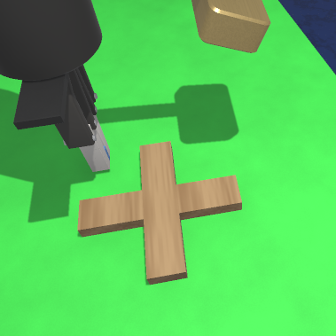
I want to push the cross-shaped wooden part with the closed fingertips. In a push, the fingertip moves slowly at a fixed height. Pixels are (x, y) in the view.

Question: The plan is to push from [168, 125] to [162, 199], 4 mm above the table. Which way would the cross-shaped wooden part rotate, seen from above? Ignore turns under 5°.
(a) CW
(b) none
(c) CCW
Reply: b
